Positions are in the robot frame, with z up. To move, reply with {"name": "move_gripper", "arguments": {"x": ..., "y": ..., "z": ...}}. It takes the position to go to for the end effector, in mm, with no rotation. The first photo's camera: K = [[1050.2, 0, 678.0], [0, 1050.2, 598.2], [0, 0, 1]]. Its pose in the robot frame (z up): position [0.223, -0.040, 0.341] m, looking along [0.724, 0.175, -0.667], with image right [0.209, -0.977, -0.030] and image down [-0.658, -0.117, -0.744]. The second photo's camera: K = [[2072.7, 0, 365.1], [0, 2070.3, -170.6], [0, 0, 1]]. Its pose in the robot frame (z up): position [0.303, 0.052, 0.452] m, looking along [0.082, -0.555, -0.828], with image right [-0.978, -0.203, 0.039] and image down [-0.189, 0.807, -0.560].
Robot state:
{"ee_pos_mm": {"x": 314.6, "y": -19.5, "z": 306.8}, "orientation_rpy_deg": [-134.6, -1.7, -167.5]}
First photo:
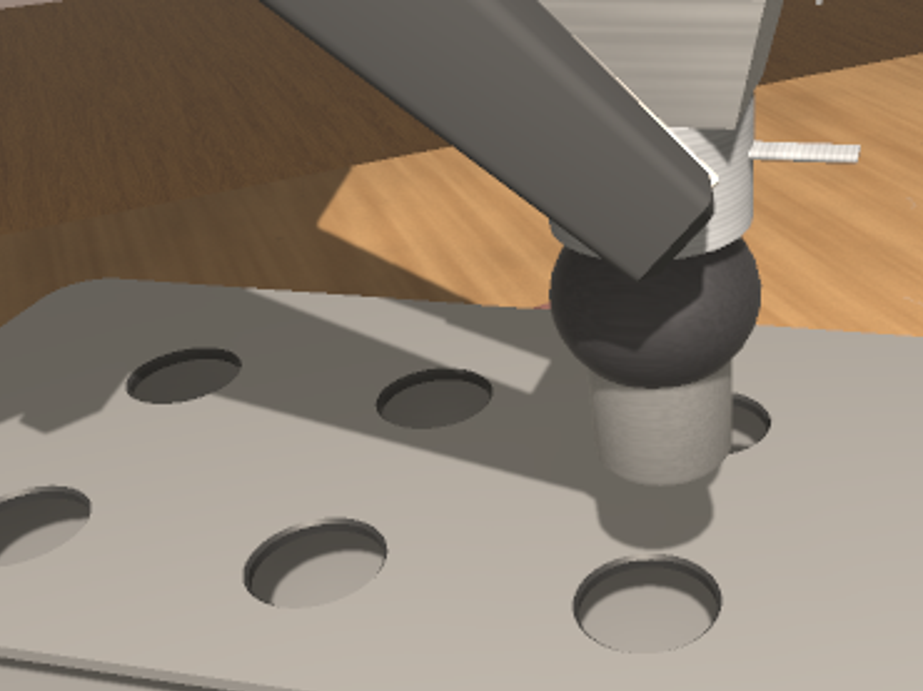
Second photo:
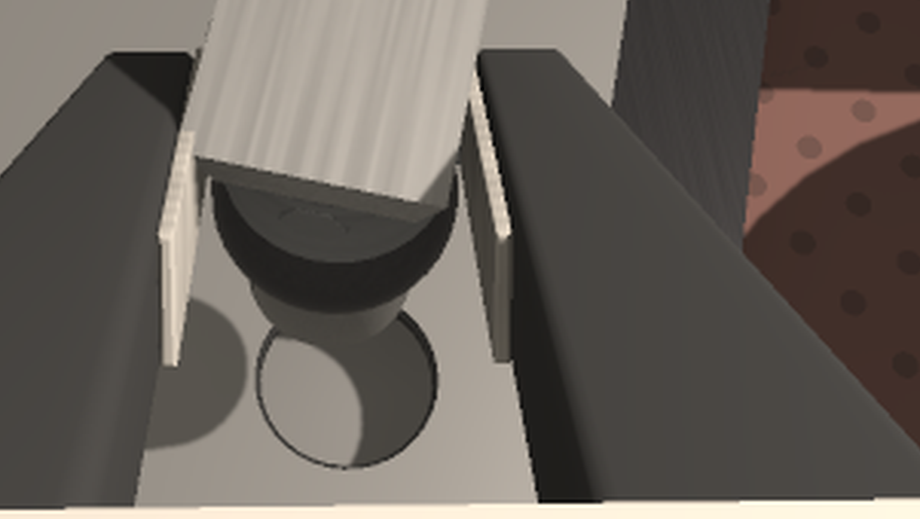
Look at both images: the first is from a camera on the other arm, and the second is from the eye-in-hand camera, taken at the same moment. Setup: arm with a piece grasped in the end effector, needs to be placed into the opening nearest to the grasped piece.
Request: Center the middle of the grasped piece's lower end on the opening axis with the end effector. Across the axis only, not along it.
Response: {"name": "move_gripper", "arguments": {"x": 312.0, "y": -17.3, "z": 306.8}}
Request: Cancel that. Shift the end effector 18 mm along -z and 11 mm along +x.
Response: {"name": "move_gripper", "arguments": {"x": 325.6, "y": -19.5, "z": 288.8}}
